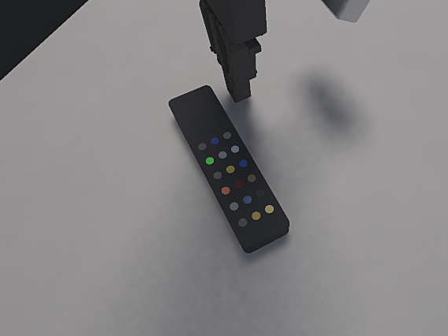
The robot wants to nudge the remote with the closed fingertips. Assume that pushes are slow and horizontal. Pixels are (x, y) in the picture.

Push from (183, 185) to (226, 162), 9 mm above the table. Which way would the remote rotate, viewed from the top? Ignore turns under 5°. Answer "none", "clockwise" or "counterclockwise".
none
